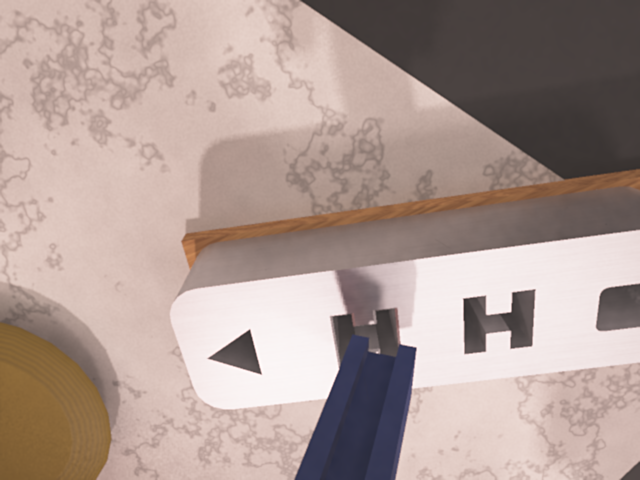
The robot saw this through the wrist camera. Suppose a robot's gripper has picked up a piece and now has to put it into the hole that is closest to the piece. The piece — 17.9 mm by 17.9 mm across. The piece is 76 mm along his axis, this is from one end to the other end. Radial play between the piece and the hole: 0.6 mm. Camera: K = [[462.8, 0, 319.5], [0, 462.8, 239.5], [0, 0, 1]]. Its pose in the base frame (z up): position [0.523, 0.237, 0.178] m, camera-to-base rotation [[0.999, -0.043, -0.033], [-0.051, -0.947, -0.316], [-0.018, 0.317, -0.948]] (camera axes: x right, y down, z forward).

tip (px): [383, 363]
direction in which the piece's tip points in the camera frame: [0.31, -0.44, 0.85]
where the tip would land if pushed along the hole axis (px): [378, 336]
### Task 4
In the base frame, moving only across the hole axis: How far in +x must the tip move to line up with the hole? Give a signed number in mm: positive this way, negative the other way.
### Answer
-3.5
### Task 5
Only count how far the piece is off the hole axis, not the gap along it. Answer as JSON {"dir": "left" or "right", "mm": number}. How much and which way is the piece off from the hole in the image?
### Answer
{"dir": "right", "mm": 3.5}
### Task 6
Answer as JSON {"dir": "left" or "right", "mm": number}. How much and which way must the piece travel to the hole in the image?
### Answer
{"dir": "left", "mm": 3.5}
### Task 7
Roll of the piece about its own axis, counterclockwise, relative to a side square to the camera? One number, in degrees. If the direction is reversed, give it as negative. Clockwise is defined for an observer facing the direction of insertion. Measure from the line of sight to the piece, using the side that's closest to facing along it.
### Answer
9
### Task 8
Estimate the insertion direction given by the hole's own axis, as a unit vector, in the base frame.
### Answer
[-0.01, 0.12, -0.99]
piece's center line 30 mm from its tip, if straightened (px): [399, 451]
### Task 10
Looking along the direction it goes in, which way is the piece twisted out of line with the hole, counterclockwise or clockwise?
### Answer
It's twisted 9° clockwise out of line.
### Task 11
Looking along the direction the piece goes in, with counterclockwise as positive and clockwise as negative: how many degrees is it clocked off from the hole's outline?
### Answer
-9°
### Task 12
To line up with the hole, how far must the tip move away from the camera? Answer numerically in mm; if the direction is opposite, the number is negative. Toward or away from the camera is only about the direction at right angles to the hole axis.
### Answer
0.2
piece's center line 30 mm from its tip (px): [358, 449]
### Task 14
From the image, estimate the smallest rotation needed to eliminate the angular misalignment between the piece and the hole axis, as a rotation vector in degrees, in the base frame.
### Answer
[-1, 18, 2]
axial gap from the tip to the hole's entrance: 12.3 mm
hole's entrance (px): [366, 339]
